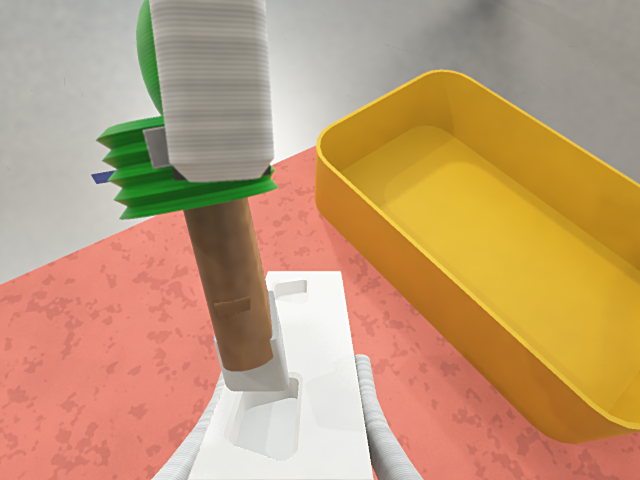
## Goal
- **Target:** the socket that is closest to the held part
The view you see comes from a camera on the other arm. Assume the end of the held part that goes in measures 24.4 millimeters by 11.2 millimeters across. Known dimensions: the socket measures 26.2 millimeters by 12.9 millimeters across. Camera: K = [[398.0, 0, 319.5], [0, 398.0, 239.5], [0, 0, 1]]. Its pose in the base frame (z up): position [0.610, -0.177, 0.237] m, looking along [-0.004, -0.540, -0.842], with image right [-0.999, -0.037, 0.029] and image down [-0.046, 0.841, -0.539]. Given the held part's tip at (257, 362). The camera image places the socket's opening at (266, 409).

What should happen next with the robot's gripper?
Tilt the held part's tail end 10° to the right and 3° toward the viewer, pivoting on its tip. Twist it 9° clockwise, as seen from its tail end. Shift the held part 1.3 mm to the right and 4.5 mm away from the viewer. Then slide it straight in.
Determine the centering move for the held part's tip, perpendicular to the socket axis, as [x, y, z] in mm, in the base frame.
[-0.5, -3.4, -3.1]
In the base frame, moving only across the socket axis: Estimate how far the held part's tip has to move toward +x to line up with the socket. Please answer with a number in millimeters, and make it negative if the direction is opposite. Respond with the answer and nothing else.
-0.5
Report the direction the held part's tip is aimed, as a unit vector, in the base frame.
[-0.22, 0.68, -0.70]
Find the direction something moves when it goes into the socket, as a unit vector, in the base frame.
[-0.05, 0.68, -0.73]
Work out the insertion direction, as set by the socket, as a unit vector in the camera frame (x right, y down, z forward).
[0.00, 0.97, 0.25]
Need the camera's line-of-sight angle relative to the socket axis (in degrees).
53
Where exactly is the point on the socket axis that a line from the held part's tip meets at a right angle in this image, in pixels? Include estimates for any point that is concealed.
(263, 350)
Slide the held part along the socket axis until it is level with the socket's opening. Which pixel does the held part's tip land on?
(260, 424)
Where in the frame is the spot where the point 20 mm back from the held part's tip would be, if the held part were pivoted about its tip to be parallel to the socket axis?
(253, 264)
